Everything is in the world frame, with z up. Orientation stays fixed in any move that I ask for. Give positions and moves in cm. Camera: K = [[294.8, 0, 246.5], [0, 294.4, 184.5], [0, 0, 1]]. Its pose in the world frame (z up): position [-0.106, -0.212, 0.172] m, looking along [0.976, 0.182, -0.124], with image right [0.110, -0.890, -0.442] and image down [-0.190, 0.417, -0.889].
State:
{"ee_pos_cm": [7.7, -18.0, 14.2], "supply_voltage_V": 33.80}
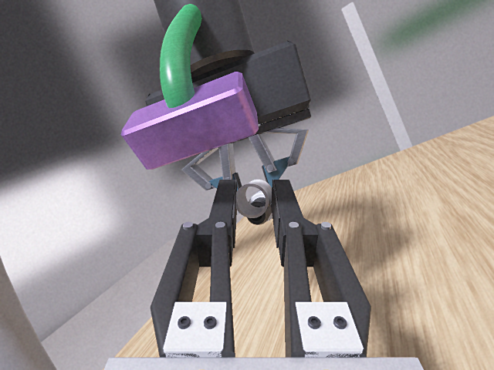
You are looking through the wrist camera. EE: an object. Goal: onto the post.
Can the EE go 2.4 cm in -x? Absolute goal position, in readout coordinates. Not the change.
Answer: [5.3, -18.0, 14.2]
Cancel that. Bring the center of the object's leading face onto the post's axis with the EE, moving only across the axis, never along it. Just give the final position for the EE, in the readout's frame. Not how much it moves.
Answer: [7.6, -17.2, 13.0]
